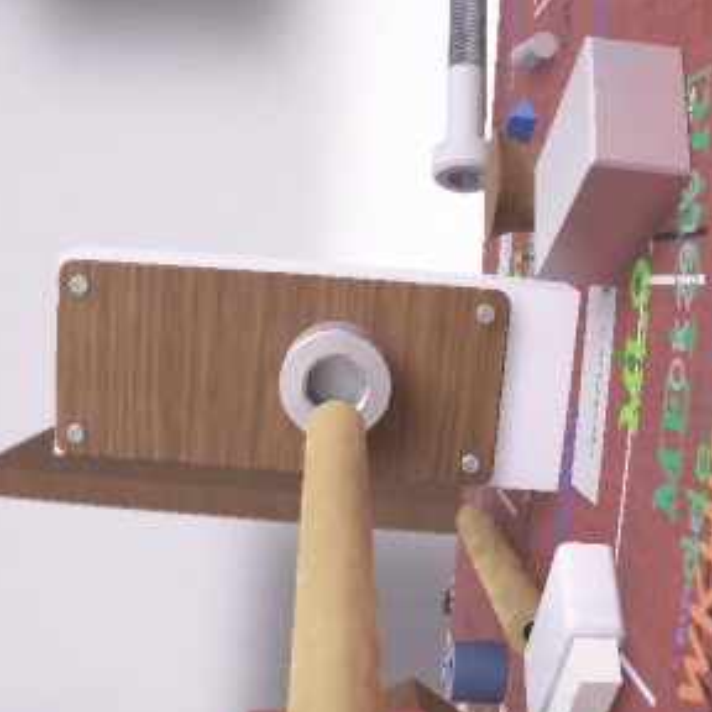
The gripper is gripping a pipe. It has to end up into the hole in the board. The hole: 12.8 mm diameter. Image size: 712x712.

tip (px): (336, 427)
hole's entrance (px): (335, 386)
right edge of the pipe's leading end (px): (365, 427)
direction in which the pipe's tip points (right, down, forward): [0.00, -0.32, 0.95]
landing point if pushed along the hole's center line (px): (337, 411)
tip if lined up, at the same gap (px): (334, 401)

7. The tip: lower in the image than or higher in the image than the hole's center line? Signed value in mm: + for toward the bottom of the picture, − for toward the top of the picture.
6

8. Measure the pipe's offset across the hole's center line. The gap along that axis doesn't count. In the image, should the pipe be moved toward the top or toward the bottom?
Top

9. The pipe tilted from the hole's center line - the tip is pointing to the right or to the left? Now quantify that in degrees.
1.0° left

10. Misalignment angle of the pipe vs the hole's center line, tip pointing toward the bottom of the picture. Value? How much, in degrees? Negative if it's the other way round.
-6.1

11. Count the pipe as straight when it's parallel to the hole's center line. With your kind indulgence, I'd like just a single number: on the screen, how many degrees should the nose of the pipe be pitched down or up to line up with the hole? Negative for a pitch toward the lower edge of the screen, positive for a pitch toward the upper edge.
-6.1°
